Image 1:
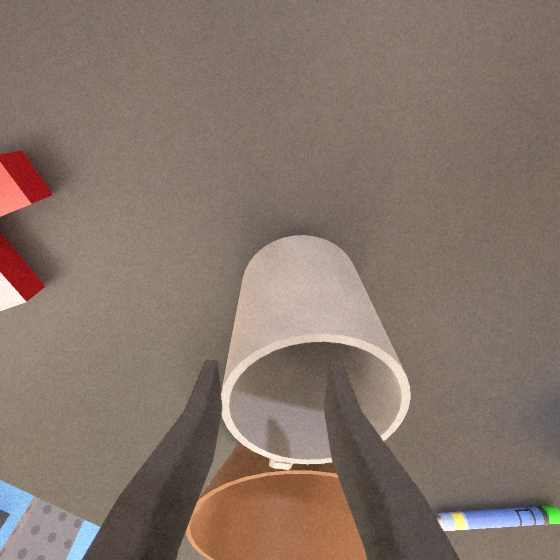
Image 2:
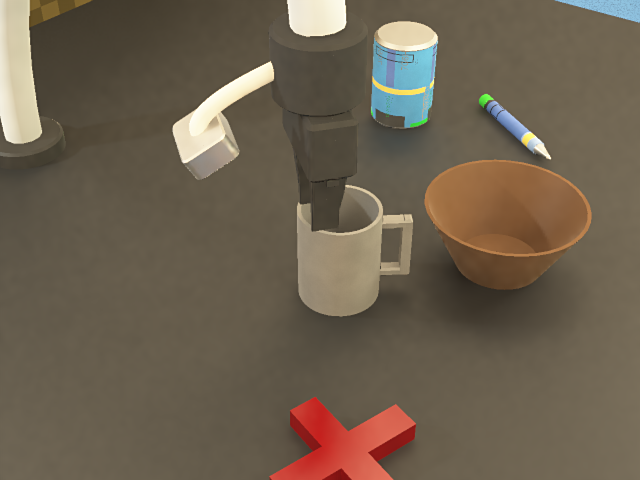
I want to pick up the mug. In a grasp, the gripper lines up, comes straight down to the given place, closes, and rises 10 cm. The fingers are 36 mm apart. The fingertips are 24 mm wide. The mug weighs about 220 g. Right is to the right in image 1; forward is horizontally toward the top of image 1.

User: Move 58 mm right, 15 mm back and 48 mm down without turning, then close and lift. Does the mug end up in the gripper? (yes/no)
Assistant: yes

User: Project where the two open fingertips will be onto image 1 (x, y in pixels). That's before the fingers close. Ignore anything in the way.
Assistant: (355, 330) and (427, 331)

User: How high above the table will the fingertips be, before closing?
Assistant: 57 mm

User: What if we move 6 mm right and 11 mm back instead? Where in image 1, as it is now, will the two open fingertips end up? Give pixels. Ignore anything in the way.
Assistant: (241, 407) and (342, 407)

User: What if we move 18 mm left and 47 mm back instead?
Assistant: (187, 468) and (274, 467)
